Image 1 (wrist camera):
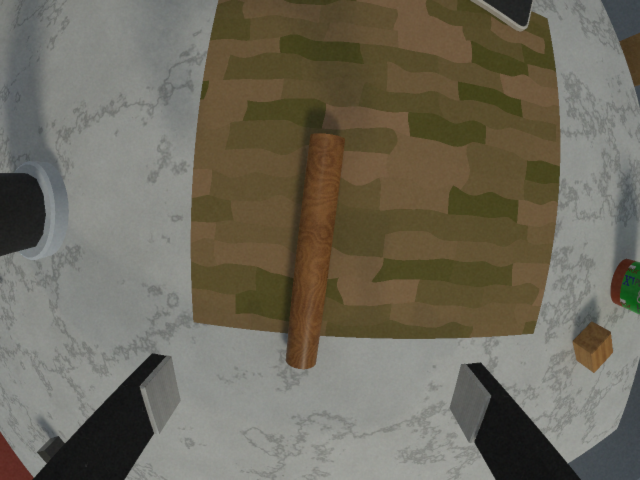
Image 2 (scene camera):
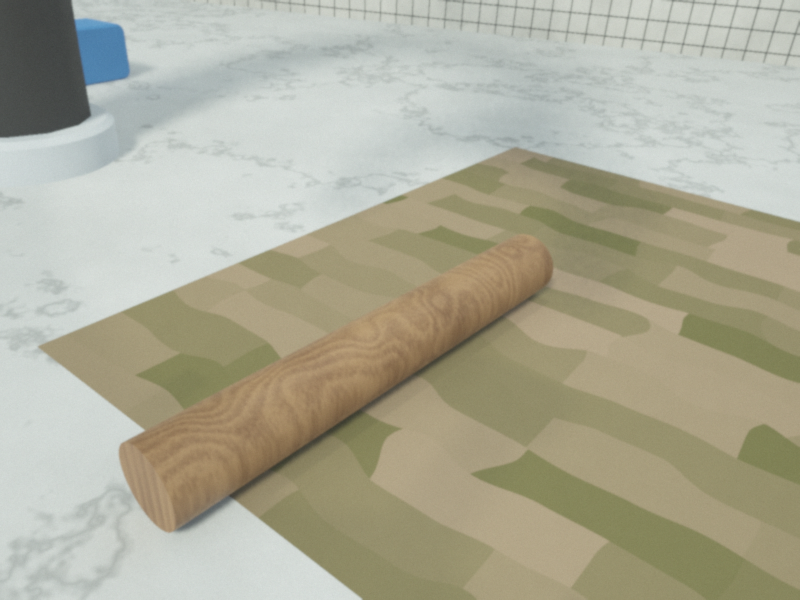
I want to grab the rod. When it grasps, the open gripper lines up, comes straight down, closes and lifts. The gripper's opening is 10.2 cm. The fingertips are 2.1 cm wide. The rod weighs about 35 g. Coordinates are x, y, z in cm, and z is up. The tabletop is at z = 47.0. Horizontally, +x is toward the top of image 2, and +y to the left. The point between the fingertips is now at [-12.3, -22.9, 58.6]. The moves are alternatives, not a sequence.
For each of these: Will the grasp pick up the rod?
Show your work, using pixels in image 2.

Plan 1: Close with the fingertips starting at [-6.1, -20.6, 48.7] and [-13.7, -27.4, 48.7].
Open fingertips: [286, 261] and [523, 418]
Their height above the table: 1.7 cm
Way in: clear.
The fingers overlap it by 0.5 cm from their tips.
They meet a corner or a slope.
That's too steep for friction to hold.
Answer: No.

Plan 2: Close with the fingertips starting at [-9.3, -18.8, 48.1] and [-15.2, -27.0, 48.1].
Open fingertips: [209, 325] and [513, 486]
Their height above the table: 1.1 cm
Way in: clear.
The fingers overlap it by 1.1 cm from their tips.
Width at the pads: 2.2 cm
Once gripped, the pads press on it head-on.
Weight: about 35 g
Center of mass: [387, 345], 2.6 cm horizontally from the middle of where it's gripped
The pads can hold that.
Answer: Yes.

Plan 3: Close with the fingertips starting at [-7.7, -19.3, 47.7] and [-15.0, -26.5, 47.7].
Open fingertips: [239, 310] and [485, 488]
Their height above the table: 0.7 cm
Way in: clear.
The fingers overlap it by 1.5 cm from their tips.
Width at the pads: 2.3 cm
Once gripped, the pads press on it head-on.
Weight: about 35 g
Center of mass: [387, 345], 1.8 cm horizontally from the middle of where it's gripped
The pads can hold that.
Answer: Yes.
